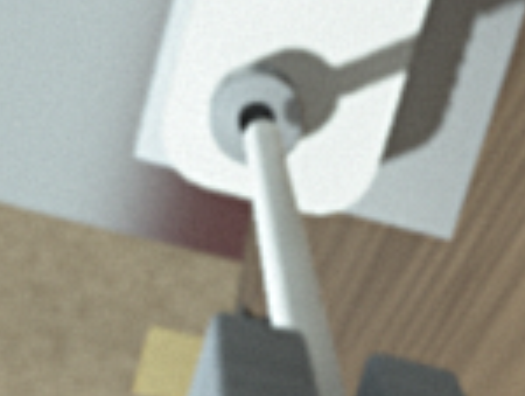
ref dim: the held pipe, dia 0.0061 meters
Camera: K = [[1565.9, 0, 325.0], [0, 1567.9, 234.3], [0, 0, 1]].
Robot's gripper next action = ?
Move the held pipe 0.8 mm to the left and 1.1 mm toward the top of the picture. Then guide it straight in.
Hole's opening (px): (256, 120)
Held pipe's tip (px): (263, 137)
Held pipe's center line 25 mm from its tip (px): (269, 170)
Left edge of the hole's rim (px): (237, 120)
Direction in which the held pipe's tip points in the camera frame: [-0.08, -0.27, 0.96]
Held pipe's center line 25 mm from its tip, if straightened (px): (269, 171)
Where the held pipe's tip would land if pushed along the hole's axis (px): (261, 126)
